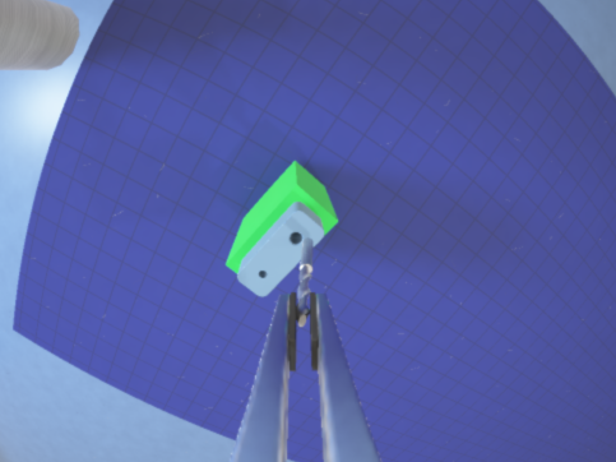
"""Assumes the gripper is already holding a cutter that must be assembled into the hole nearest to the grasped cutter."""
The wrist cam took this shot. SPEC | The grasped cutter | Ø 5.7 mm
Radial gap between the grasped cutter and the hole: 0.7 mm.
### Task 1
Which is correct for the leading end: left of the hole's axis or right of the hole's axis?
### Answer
right
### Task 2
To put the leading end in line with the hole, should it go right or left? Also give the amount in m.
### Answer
left, 0.0062 m
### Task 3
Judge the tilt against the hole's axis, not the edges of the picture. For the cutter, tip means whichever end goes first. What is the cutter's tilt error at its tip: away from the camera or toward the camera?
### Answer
The tip is off by 2° toward the camera.
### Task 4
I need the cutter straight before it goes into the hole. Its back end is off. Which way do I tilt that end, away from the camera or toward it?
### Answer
Toward the camera.
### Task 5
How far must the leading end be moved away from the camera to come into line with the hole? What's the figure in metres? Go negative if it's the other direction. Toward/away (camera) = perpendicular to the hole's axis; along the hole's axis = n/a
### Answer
-0.0006
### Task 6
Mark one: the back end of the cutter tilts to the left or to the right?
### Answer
left
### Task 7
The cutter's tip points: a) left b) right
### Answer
b
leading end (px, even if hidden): (308, 242)
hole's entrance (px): (296, 238)
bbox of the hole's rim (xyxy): [289, 232, 302, 244]
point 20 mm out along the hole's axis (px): (296, 252)
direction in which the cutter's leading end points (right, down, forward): [0.03, -0.50, 0.86]
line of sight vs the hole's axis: 20°
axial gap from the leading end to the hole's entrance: 0.0053 m
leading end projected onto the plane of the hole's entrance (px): (307, 238)
